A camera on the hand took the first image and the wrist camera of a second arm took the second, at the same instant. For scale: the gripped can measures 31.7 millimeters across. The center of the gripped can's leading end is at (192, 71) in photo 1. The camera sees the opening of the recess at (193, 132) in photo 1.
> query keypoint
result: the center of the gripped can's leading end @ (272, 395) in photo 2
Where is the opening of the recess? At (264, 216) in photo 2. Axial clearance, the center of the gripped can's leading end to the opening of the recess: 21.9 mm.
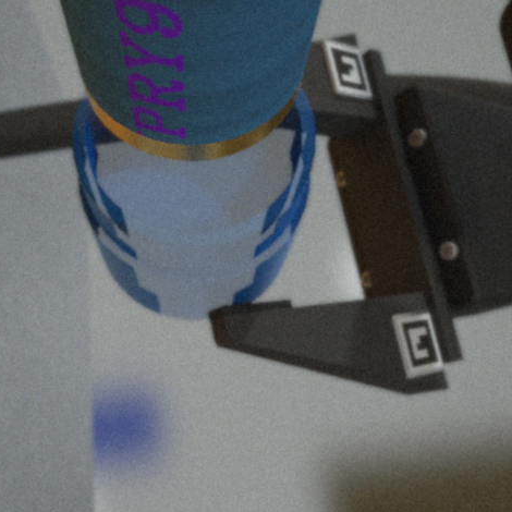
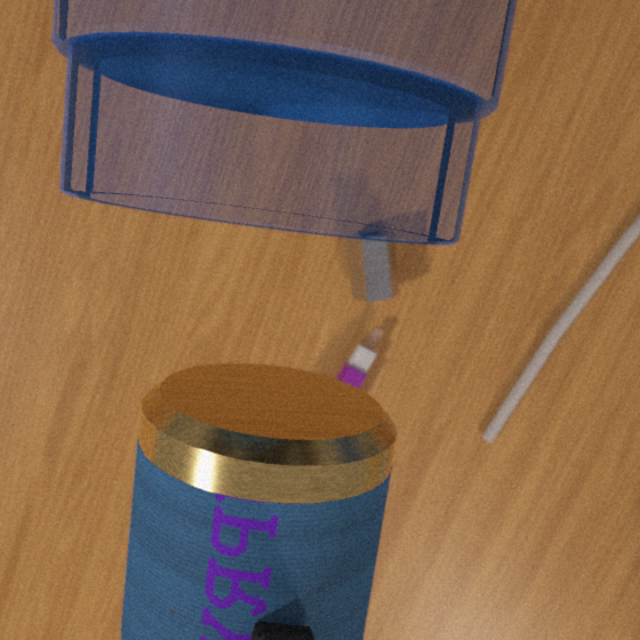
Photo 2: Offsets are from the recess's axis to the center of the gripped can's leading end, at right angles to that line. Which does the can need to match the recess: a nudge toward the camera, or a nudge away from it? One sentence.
It needs a nudge toward the camera.
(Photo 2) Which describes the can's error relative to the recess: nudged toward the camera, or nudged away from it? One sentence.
It's nudged away from the camera.
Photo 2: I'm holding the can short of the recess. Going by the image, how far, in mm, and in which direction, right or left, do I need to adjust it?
3.7 mm, left
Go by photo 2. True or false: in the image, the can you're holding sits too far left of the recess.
False
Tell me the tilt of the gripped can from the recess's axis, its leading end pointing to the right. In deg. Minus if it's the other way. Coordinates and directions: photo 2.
0.0
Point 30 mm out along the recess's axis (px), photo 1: (192, 8)
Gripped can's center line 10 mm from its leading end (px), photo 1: (191, 21)
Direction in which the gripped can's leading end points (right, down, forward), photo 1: [0.00, 0.27, 0.96]
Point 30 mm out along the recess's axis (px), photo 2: (235, 455)
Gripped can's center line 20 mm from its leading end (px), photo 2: (254, 541)
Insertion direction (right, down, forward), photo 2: [0.13, -0.97, -0.18]
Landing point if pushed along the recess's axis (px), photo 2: (295, 219)
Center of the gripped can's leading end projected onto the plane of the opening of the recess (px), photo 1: (193, 151)
